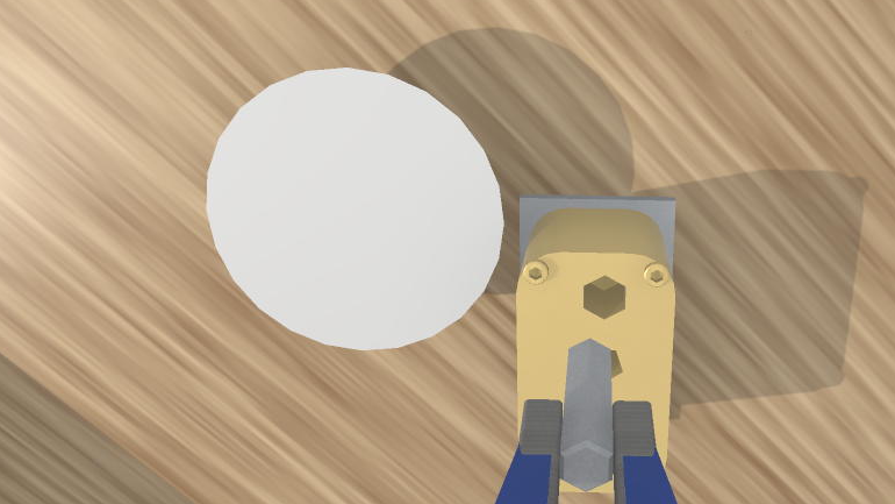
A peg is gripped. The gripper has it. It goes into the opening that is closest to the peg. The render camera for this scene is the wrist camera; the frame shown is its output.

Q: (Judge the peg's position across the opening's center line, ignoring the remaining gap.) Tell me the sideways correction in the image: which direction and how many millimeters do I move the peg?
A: Right, 4 mm
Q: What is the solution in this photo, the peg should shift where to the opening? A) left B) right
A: B
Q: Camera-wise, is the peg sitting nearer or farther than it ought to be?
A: farther
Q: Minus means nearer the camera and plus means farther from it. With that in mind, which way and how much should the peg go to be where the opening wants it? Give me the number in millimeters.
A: -2 mm
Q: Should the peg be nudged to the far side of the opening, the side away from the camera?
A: No
